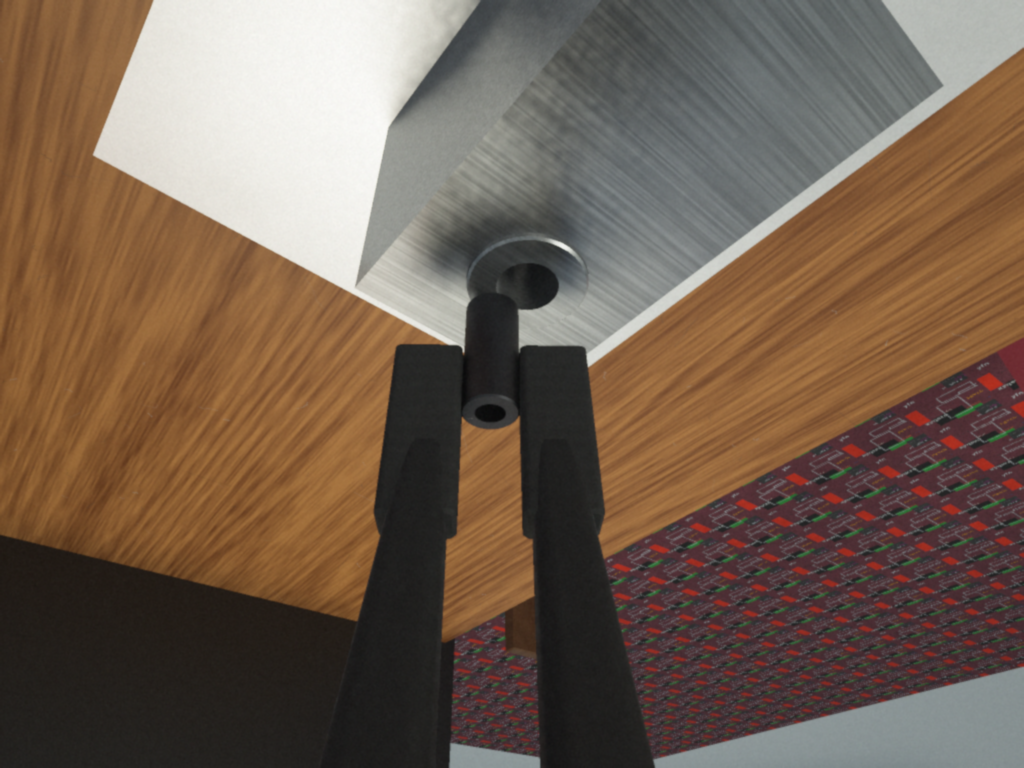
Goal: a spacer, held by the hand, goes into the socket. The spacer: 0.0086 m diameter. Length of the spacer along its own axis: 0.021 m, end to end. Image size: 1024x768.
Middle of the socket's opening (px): (527, 287)
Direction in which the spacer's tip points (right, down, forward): [0.00, -0.78, 0.62]
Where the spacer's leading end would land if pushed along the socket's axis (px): (492, 298)
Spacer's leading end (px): (492, 311)
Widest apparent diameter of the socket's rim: 63 px
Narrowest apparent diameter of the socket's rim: 47 px
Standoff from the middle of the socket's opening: 3.3 mm

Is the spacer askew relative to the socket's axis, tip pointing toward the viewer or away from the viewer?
Toward
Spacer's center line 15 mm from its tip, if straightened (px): (491, 381)

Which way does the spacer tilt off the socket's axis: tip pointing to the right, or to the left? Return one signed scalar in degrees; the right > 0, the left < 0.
0

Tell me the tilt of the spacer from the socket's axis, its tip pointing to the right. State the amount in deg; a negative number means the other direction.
0
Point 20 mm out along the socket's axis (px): (531, 379)
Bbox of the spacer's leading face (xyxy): [466, 292, 518, 329]

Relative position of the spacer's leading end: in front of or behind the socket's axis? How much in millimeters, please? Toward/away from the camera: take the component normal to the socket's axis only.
2.3 mm behind
